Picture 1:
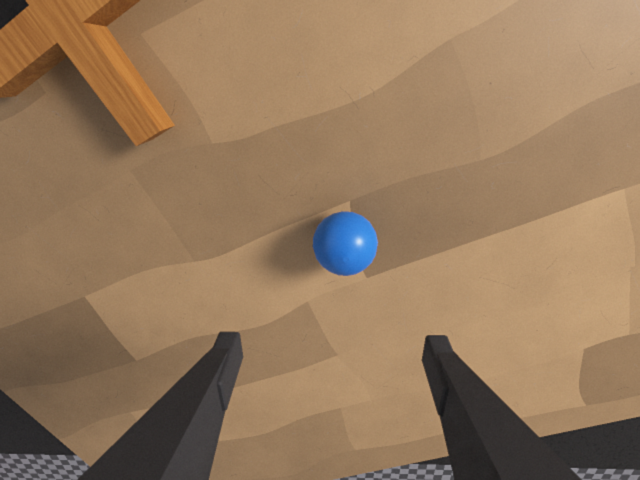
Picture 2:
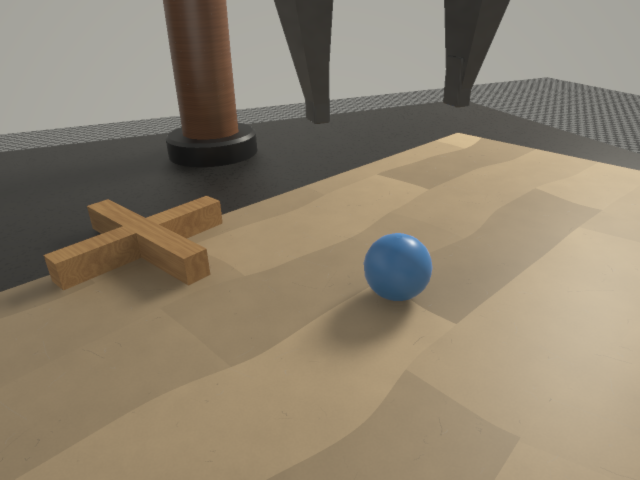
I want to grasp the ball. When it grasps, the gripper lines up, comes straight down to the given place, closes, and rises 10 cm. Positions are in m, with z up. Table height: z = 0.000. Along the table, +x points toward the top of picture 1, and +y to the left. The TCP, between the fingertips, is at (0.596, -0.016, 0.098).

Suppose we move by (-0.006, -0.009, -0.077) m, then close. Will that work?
Yes

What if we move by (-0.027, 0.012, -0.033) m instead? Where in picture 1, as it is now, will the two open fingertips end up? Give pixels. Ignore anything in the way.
(239, 336) and (372, 338)

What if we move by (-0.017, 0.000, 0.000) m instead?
(246, 381) and (416, 384)

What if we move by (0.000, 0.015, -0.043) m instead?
(230, 275) and (365, 276)

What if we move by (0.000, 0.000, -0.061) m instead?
(271, 256) and (394, 257)
